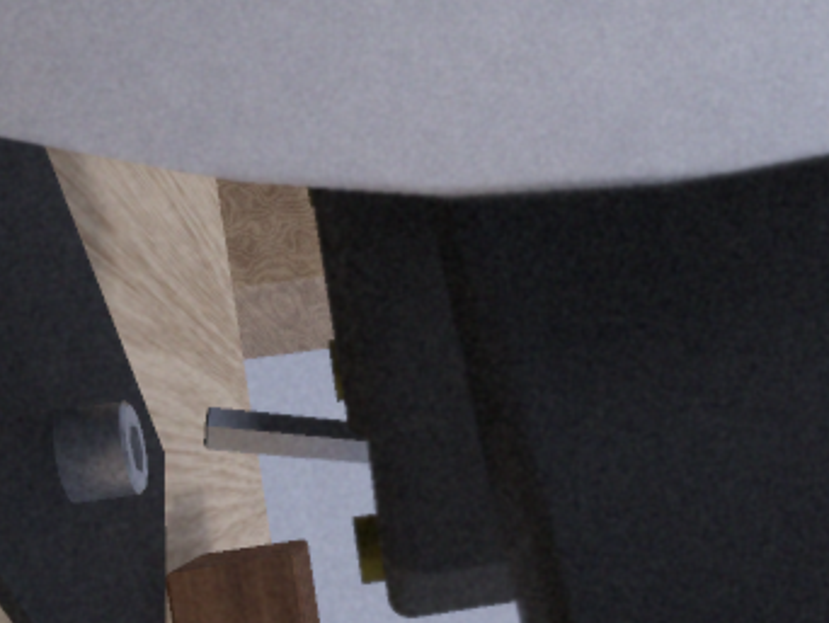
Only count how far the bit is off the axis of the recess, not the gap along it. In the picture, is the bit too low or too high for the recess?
It's too high in the picture.

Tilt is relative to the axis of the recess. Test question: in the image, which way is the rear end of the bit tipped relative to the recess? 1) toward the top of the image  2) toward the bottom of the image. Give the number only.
2

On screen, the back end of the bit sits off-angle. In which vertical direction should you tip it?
Up

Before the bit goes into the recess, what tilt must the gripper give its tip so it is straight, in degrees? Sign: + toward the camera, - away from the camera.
-5°
